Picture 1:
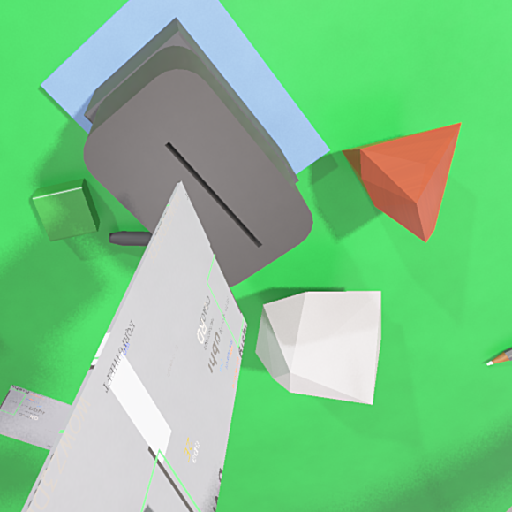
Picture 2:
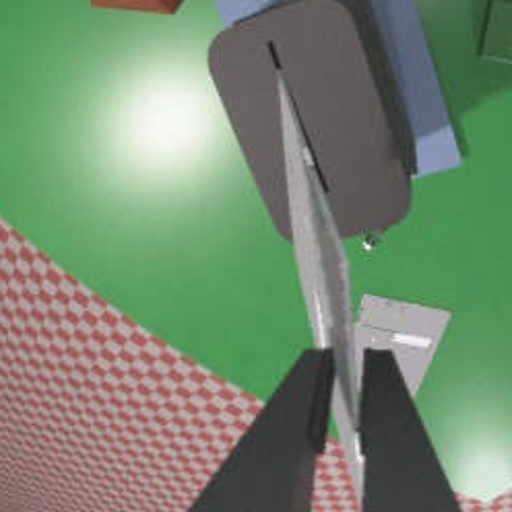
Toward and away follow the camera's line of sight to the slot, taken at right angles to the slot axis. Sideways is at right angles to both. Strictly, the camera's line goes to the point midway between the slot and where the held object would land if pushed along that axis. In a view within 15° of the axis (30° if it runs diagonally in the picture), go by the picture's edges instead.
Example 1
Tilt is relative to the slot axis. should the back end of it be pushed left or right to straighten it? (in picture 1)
right
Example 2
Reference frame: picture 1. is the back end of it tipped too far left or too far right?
left
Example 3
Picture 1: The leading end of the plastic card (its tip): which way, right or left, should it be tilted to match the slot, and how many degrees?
Left, 16°
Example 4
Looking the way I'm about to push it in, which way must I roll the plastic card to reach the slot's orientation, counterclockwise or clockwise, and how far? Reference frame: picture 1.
Counterclockwise, 17°.
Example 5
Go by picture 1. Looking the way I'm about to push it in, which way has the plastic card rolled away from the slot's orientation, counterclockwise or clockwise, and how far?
Clockwise, 17°.
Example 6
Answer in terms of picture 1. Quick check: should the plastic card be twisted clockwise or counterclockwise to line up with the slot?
counterclockwise
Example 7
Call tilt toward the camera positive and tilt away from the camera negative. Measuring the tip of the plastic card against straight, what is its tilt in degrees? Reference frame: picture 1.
+2°
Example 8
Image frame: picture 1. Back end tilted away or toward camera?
away
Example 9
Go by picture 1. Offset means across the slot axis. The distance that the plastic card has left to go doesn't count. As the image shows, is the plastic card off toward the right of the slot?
No
